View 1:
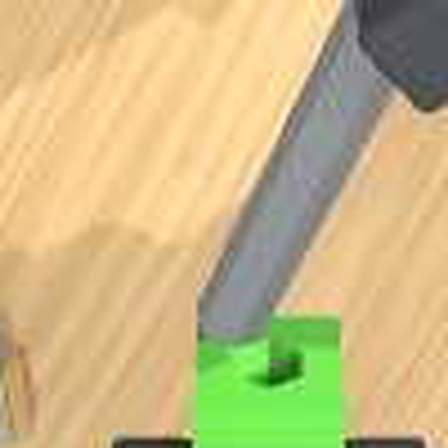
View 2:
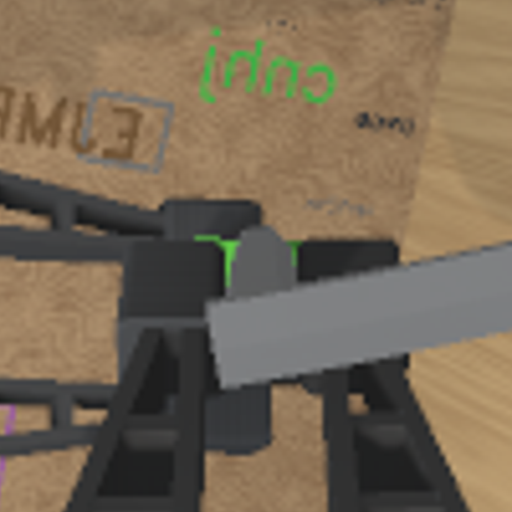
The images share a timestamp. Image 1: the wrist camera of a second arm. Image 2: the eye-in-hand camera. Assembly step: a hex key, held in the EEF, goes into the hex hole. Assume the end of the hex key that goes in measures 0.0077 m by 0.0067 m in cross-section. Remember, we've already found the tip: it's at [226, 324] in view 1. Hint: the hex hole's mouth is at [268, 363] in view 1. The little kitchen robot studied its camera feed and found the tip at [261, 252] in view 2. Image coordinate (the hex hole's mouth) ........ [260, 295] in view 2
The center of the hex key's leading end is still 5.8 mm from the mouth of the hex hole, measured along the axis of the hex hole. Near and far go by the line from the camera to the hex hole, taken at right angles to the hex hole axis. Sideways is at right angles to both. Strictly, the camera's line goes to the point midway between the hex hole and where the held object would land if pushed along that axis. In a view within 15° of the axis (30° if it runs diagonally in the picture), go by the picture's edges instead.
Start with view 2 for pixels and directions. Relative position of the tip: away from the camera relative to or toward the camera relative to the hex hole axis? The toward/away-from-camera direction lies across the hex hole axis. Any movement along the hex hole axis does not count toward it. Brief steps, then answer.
View 2: tip at [261, 252], hex hole at [260, 295]
View 1: tip at [226, 324], hex hole at [268, 363]
Let g be the gap along the axis, d the offset away from view 2's camera, and s the offset to the right in view 2
s ≈ -2.6 mm
In view 2 it looks 5.1 mm out along the axis: 0.29 g + 0.96 d + 0.02 s = 5.1
In view 1 it looks 4.2 mm out along the axis: 0.78 g + 0.31 d + 0.55 s = 4.2
Solving: g = 5.8 mm, d = 3.6 mm
Final answer: away
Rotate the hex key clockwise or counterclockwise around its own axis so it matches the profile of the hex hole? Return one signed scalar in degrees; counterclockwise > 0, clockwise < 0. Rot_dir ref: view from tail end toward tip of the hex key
-10
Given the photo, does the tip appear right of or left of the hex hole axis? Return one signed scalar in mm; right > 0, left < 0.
-2.6
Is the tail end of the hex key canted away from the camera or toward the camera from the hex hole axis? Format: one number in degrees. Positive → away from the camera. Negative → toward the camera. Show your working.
Tip at [261, 252]
50 mm back along its center line: [262, 291]
If it were straight, that would be at [332, 115]
The difference has a component of 175.7 px toward the camera
At about 9.27 px/mm, that's 175.7 / 9.27 = 19.0 mm
Its tail end leans asin(19.0 / 50) = 22° that way, so its tip points away from the camera
Final answer: -22
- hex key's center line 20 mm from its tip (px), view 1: [295, 191]
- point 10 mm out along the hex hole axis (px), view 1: [268, 289]
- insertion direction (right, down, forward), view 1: [0.00, 0.91, 0.41]
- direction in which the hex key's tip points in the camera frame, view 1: [-0.35, 0.78, 0.52]
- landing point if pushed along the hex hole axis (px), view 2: [255, 264]
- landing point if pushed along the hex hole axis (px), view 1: [227, 366]
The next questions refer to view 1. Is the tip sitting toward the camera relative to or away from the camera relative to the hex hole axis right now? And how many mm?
0.4 mm toward
